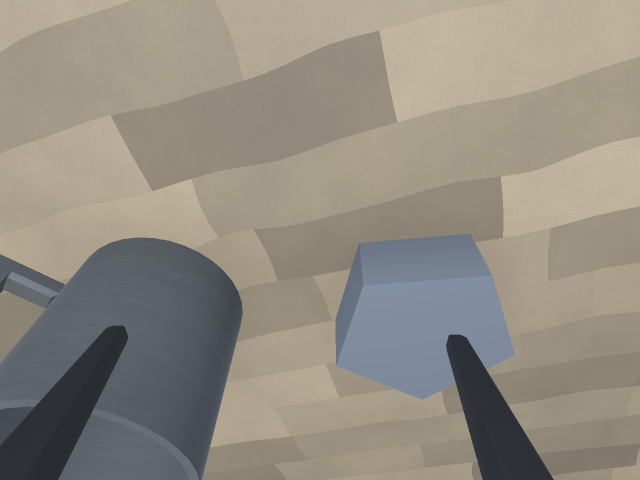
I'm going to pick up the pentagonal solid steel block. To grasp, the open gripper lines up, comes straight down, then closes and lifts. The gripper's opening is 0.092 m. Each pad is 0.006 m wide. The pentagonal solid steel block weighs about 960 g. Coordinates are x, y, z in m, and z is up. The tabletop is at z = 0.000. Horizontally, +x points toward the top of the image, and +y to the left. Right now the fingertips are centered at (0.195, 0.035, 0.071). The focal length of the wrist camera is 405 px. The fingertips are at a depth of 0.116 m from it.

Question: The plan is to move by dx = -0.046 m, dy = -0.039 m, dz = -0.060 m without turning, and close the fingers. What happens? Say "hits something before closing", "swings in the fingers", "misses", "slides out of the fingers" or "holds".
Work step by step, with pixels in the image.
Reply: Open fingertips: (287, 306) and (482, 311)
Their height above the table: 0.011 m
Way in: a finger hits the pentagonal solid steel block at (501, 345).
Answer: hits something before closing

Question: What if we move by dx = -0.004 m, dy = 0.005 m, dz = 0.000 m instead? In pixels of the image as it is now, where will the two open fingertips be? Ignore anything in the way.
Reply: (113, 340) and (428, 348)

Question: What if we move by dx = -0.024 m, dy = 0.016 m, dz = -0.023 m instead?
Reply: (127, 331) and (377, 337)
